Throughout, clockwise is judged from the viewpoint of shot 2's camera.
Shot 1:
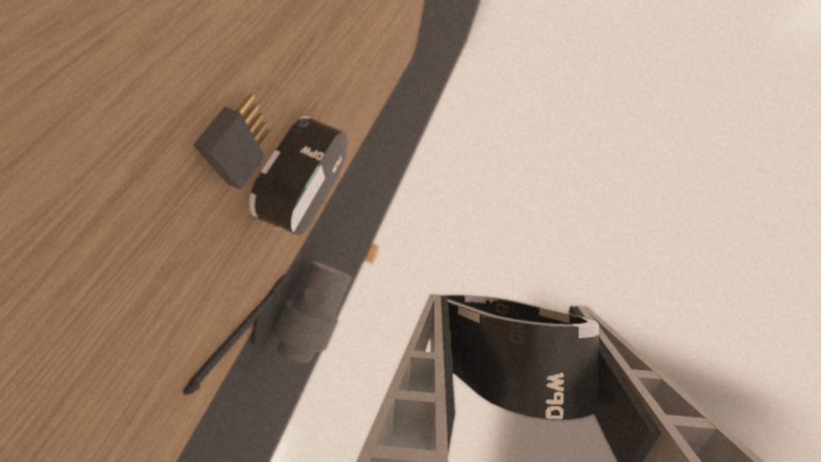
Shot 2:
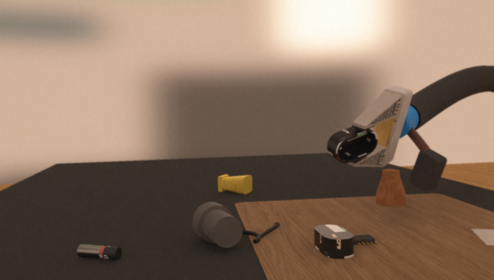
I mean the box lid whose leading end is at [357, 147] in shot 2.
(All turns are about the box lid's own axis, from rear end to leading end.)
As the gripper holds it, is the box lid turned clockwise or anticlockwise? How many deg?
anticlockwise, 19.7 deg
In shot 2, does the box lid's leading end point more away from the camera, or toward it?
toward
